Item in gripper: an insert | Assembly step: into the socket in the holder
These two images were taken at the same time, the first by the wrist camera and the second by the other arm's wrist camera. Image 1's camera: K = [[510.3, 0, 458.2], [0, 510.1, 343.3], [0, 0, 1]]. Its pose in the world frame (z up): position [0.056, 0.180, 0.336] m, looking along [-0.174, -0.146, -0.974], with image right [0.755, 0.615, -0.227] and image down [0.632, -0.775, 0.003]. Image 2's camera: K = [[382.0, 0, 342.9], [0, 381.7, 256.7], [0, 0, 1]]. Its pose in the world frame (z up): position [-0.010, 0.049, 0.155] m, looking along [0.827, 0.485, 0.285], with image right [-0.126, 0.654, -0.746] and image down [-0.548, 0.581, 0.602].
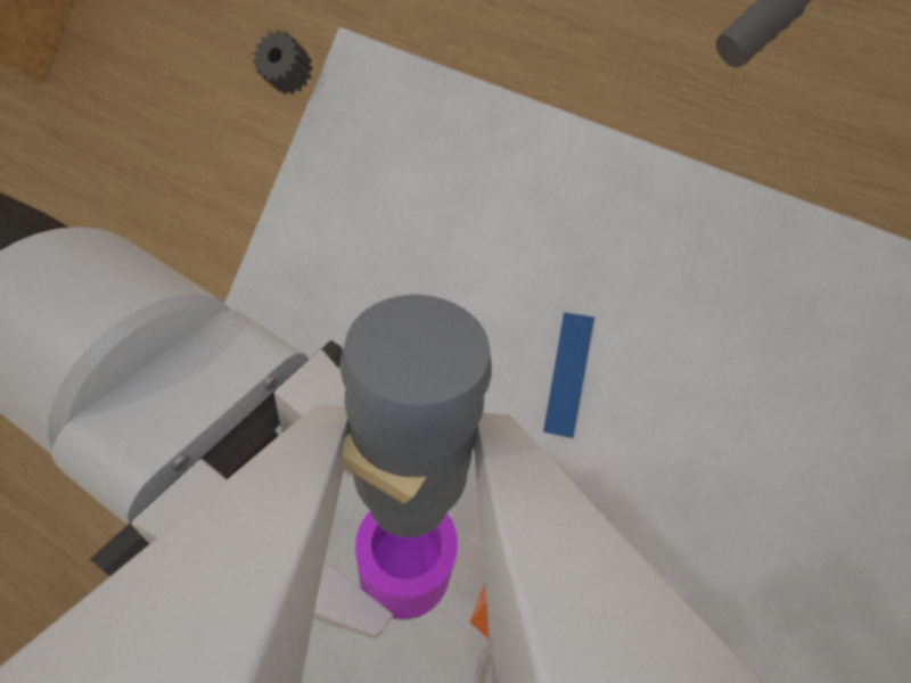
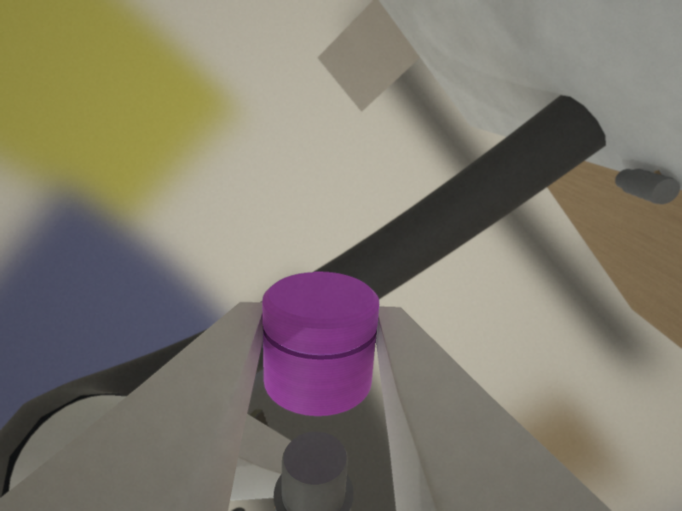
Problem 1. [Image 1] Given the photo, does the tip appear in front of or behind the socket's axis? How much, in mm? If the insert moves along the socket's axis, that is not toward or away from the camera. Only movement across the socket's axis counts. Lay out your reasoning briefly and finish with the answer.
Image 1: tip at (409, 498), socket at (407, 542)
Image 2: tip at (315, 456), socket at (318, 376)
Let g be the gap along the axis, d the offset away from image 1's camera, and s the offset to the right in image 1
s ≈ -0.1 mm
In image 1 it looks 9.3 mm out along the axis: 0.34 g + 0.94 d = 9.3
In image 2 it looks 21.5 mm out along the axis: 0.79 g + 0.32 d - 0.53 s = 21.5
Solving: g = 27.1 mm, d = 0.1 mm
So: 0.1 mm behind
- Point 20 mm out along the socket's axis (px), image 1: (408, 511)
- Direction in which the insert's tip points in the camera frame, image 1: [-0.10, 0.66, 0.75]
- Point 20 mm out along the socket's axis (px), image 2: (316, 435)
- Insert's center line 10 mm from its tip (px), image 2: (314, 481)
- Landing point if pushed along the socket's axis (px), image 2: (318, 376)
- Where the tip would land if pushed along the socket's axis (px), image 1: (406, 542)
